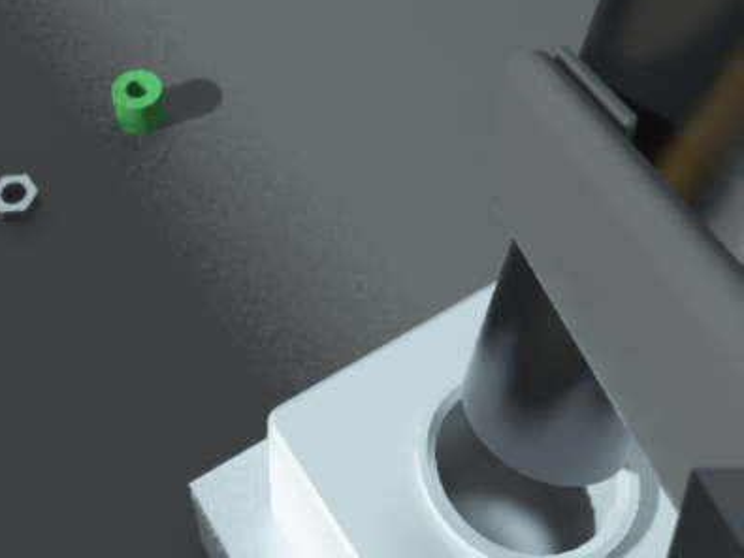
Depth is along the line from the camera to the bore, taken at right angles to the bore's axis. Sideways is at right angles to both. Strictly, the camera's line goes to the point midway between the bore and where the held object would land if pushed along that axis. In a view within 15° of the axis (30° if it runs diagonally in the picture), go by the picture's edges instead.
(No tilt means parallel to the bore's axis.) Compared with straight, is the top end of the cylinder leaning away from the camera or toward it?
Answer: Away
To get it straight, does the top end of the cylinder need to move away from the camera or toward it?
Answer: Toward
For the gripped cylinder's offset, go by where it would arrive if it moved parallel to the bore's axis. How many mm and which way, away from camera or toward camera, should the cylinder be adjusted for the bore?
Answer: 5 mm toward the camera.
